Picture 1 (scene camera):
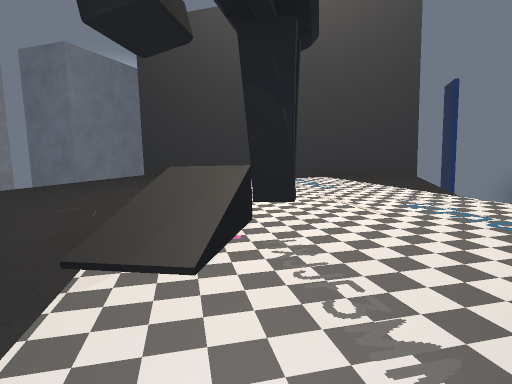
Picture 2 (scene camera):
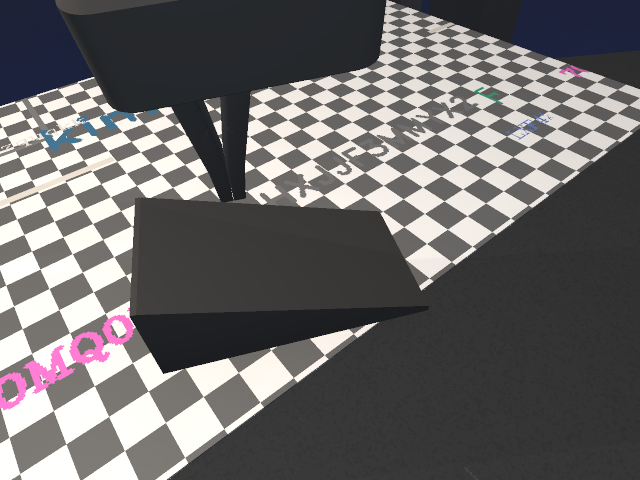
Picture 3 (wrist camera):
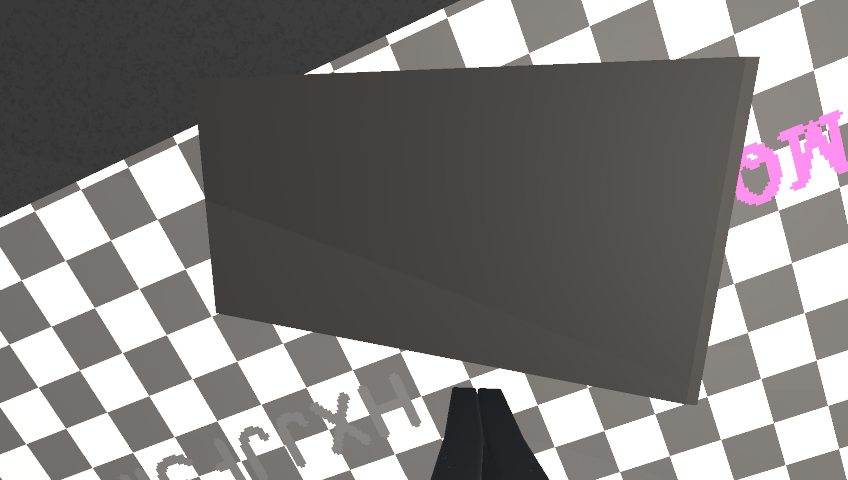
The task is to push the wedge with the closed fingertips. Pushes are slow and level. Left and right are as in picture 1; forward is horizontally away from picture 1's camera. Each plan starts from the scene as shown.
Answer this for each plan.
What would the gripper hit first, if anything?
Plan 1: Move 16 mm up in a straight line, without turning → Nothing
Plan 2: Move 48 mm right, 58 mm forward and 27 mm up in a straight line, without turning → Nothing
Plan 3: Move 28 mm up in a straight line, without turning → Nothing
